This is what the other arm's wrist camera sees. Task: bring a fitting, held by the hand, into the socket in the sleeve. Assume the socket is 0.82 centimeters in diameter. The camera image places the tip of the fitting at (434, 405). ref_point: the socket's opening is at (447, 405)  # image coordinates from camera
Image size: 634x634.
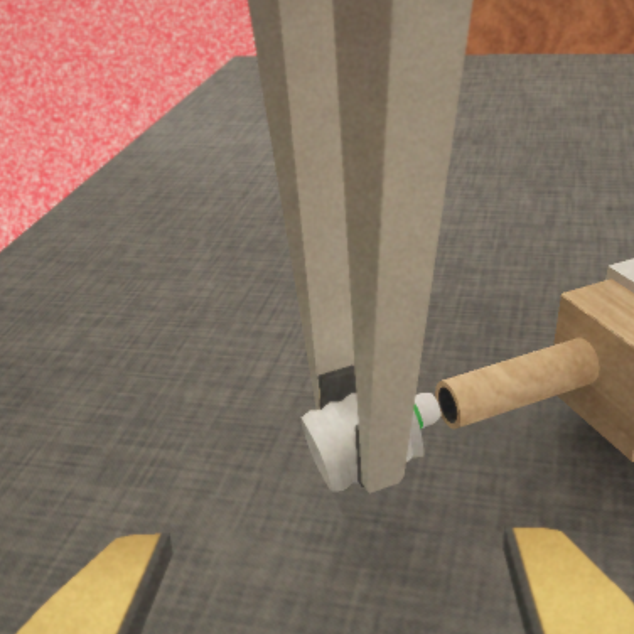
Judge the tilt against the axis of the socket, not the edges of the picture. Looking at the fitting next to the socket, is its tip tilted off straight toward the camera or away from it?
Its tip is tilted off toward the camera.

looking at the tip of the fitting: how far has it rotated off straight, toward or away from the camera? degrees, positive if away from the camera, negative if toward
-8°

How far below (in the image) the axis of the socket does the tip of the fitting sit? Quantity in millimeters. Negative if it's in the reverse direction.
-0.9

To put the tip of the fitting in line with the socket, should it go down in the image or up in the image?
down

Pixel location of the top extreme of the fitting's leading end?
(429, 393)

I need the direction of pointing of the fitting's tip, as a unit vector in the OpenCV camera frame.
[0.92, -0.39, 0.11]

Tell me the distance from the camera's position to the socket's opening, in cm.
17.5 cm

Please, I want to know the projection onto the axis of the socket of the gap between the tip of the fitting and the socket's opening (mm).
3.4

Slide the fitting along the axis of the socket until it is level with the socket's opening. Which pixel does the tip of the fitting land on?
(448, 400)

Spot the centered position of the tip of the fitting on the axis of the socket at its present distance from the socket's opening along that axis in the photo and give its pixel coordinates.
(434, 409)
